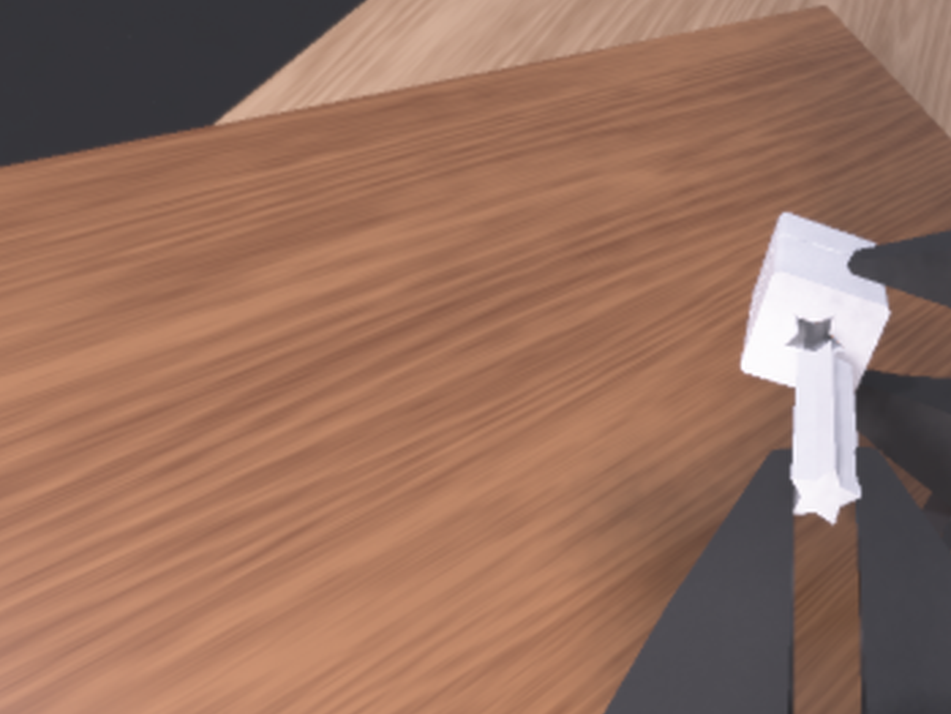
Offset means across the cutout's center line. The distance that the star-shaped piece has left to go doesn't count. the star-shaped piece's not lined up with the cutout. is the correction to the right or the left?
to the left

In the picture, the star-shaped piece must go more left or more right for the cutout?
More left

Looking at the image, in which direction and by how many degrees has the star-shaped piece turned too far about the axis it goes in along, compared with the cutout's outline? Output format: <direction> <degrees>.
counterclockwise 19
